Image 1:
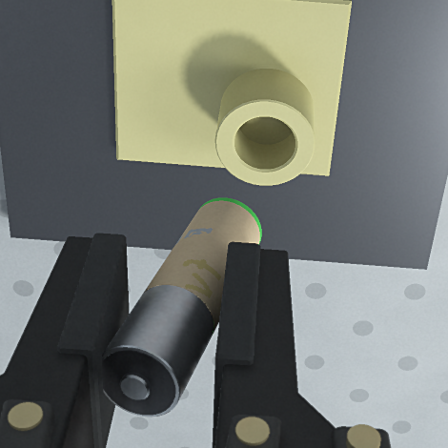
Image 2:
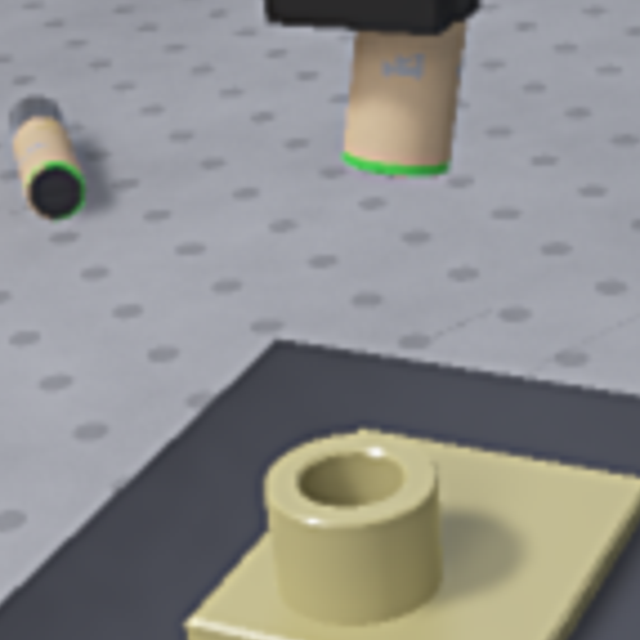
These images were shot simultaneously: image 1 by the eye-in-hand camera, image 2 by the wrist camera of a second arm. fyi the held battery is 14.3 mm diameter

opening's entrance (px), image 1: [264, 144]
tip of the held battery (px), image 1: [228, 227]
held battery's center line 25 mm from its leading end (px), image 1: [188, 295]
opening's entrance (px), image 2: [351, 476]
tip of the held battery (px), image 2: [395, 166]
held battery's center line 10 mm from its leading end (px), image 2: [404, 90]
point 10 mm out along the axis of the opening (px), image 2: [346, 417]
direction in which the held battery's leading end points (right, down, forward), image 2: [-0.09, 0.91, 0.41]
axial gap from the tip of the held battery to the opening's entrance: 46 mm
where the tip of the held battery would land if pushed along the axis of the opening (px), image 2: [413, 463]
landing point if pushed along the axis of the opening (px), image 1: [241, 118]
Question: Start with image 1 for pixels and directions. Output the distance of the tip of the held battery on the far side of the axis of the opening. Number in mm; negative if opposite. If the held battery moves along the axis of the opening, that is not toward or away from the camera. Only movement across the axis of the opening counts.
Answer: -7
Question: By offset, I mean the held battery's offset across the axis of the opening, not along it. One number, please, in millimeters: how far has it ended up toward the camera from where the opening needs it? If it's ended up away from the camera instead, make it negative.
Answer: +7 mm
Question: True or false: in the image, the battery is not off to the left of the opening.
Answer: False
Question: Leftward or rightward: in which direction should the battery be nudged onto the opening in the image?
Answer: Rightward
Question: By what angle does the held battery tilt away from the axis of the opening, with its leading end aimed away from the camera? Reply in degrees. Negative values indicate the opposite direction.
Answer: 4
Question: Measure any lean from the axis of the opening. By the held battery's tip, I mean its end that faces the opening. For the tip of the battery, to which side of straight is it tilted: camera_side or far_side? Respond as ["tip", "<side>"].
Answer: ["tip", "far_side"]
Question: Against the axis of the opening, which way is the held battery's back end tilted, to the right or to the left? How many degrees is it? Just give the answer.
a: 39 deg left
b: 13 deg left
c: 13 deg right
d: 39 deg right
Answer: b
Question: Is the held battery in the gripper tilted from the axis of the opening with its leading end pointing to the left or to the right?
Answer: right
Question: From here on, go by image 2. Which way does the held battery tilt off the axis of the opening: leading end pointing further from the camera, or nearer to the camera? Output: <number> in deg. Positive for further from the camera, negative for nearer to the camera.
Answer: -10
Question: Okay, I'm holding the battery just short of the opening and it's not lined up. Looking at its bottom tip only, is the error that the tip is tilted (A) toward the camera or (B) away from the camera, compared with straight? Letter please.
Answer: A
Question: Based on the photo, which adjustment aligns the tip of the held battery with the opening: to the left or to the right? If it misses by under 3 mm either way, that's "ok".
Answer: left
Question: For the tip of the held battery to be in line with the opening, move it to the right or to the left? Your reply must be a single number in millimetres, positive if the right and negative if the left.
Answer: -9
